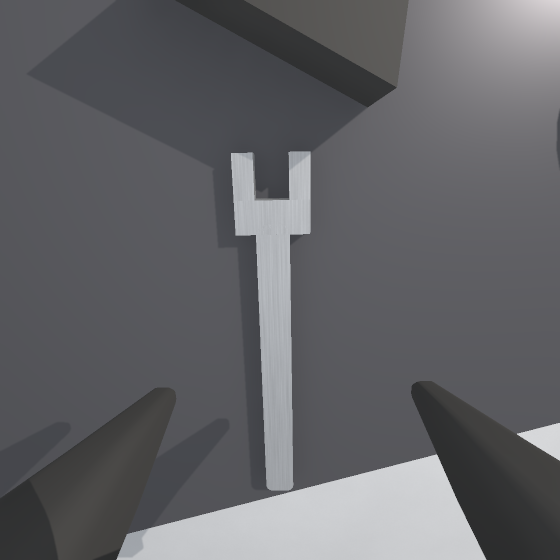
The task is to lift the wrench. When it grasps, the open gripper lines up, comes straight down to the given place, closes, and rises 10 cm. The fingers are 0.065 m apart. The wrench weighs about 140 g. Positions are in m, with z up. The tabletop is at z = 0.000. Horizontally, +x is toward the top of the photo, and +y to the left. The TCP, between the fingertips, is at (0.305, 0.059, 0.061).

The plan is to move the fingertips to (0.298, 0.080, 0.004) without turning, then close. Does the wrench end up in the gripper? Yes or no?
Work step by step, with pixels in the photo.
Open fingertips: (165, 330) and (316, 326)
Their height above the table: 0.004 m
Way in: clear.
The fingers overlap it by 0.004 m from their tips.
Width at the pads: 0.012 m
Once gripped, the pads press on it head-on.
Weight: about 140 g
Center of mass: (275, 327), 0.000 m horizontally from the middle of where it's gripped
The pads can hold that.
Answer: Yes
